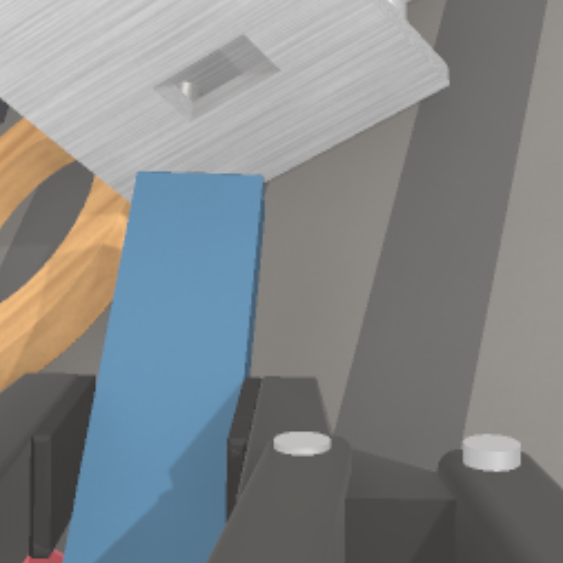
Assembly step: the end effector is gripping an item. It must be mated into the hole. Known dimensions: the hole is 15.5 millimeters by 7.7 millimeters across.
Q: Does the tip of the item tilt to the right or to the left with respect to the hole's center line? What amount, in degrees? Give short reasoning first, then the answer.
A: Tip at x=202, y=188
30 mm back along its center line: x=172, y=404
If it were straight, that would be at x=177, y=397
The difference has a component of 4.6 px to the left
At about 9.51 px/mm, that's 4.6 / 9.51 = 0.5 mm
Its tail end leans asin(0.5 / 30) = 1° that way, so its tip points to the right
Answer: 1° right
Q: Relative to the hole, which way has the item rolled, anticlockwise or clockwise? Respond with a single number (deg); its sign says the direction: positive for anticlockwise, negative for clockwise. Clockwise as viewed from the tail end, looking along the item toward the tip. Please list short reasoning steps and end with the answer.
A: Across its tip, its midline runs from x=147, y=186 to x=258, y=190
Matched to the hole, that would run from x=161, y=208 to x=245, y=167
So it's rolled about 37° clockwise
Answer: -37
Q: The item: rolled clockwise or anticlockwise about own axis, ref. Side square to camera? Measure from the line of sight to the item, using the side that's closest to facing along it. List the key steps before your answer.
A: Across its tip, its midline runs from x=147, y=186 to x=258, y=190
Square to the camera, that would run from x=147, y=181 to x=257, y=195
So it's rolled about 9° anticlockwise
Answer: anticlockwise
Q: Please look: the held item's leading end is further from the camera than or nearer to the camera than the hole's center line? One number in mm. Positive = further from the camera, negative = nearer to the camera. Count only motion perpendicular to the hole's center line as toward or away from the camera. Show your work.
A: Tip at x=202, y=188, hole at x=216, y=79
Gap along the axis ≈ 15.5 mm
Pushed straight in, it lands at x=212, y=102
Its miss has a component of 23.5 px further from the camera
Scale that way ≈ 5.61 px/mm
Offset = 23.5 / 5.61 = 4.2 mm
Answer: 4.2
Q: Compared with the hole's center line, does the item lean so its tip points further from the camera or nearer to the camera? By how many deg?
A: 3° nearer
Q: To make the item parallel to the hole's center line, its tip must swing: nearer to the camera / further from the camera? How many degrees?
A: 3° further
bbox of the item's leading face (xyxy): [145, 171, 258, 205]
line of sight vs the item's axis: 50°
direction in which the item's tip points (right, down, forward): [0.04, -0.68, 0.73]
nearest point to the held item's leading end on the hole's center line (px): x=206, y=165
